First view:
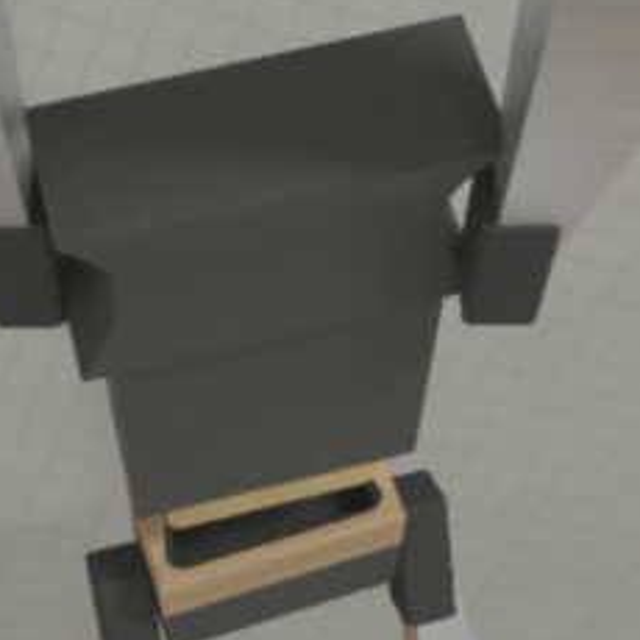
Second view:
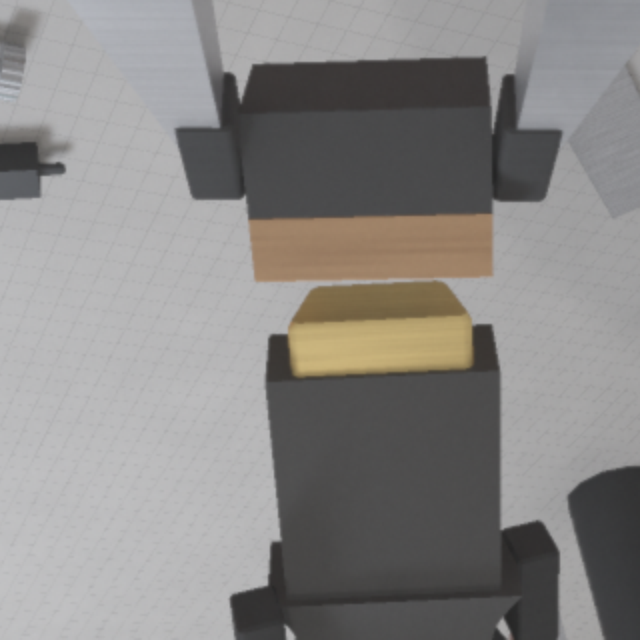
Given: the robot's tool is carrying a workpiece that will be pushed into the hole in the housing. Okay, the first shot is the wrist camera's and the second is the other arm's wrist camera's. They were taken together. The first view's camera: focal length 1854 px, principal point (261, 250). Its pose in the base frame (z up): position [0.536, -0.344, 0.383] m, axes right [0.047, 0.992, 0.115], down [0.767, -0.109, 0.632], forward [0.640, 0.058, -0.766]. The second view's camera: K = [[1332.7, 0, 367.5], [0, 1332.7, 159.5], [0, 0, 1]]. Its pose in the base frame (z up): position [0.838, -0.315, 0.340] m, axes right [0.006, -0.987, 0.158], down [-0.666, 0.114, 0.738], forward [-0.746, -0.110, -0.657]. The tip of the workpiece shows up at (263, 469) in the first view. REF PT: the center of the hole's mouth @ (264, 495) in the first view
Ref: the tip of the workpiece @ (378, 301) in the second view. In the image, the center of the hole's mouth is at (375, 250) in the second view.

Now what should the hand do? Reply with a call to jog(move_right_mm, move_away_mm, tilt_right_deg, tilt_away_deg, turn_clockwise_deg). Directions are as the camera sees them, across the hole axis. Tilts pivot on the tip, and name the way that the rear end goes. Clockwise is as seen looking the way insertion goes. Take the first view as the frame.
jog(0.0, -0.1, 0, 0, -3)
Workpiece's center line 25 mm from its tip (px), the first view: (264, 376)
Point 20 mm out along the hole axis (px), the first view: (264, 428)
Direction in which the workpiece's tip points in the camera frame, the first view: [0.00, 0.49, 0.87]
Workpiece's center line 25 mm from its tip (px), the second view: (386, 448)
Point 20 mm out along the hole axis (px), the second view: (382, 374)
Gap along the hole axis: 8 mm
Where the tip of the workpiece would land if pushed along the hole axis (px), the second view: (375, 250)
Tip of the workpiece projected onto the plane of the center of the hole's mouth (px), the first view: (263, 494)

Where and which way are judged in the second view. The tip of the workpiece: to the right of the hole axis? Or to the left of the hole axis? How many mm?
0 mm
